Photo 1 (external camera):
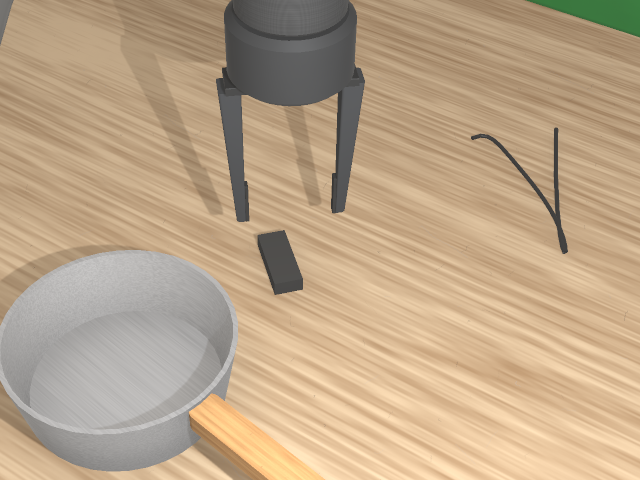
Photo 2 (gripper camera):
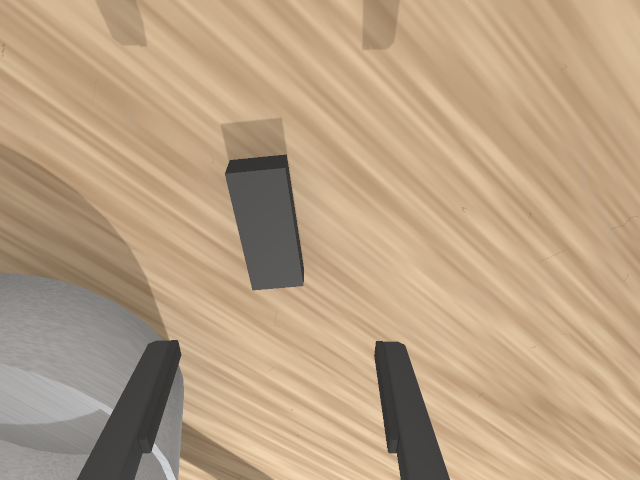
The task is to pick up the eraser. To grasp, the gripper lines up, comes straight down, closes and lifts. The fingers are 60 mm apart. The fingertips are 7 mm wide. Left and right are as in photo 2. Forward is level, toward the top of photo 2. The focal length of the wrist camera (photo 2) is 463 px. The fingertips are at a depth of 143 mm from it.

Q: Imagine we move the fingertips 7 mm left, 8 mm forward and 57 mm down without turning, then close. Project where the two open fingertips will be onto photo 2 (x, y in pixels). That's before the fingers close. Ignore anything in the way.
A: (194, 226) and (343, 228)

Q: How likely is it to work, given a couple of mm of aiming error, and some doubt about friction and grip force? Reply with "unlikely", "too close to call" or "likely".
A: likely

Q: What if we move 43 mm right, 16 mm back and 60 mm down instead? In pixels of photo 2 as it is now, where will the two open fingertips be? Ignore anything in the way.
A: (319, 269) and (456, 270)

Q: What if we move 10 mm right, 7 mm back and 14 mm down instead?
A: (223, 328) and (398, 329)
